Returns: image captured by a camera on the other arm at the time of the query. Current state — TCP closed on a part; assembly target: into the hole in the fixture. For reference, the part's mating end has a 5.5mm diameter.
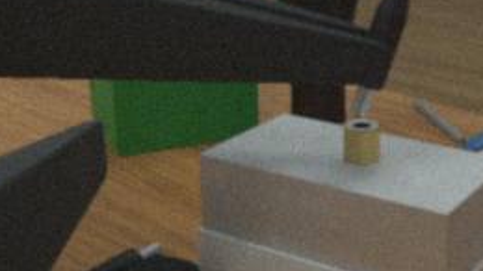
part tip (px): (357, 115)
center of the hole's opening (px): (361, 125)
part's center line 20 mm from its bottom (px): (377, 56)
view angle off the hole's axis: 71°
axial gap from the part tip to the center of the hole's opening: 3.1 mm
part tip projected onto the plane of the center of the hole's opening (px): (356, 125)
